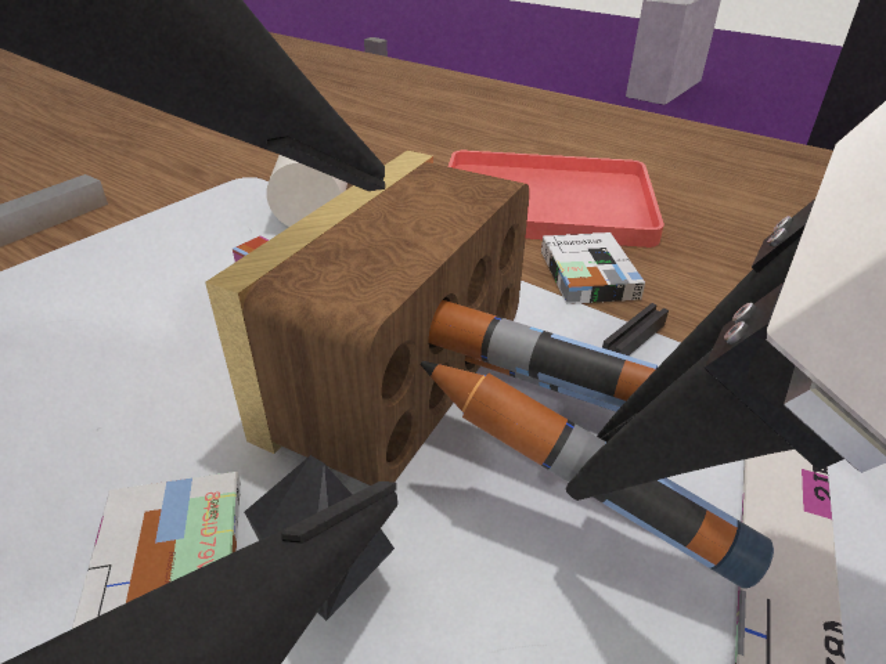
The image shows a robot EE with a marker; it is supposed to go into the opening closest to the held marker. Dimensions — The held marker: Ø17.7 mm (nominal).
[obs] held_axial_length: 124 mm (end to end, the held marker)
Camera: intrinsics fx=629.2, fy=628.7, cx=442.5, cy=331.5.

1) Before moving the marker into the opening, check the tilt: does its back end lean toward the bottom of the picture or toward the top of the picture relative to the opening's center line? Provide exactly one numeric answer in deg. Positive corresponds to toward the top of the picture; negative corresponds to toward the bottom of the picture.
-11
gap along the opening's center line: 6 mm
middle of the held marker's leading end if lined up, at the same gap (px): (415, 378)
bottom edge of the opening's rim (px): (390, 400)
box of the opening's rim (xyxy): [384, 345, 414, 401]
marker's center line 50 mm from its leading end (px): (548, 438)
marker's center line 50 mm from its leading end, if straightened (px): (558, 410)
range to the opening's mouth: 22.1 cm
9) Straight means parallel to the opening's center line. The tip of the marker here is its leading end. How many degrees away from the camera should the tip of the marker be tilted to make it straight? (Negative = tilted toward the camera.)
11°
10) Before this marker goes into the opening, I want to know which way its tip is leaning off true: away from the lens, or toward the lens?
Toward the lens
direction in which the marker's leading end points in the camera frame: [-0.85, -0.50, 0.19]
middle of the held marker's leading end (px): (421, 362)
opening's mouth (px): (400, 373)
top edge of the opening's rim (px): (410, 345)
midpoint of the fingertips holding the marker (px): (586, 467)
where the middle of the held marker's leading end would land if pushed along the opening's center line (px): (406, 357)
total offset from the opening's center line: 6 mm
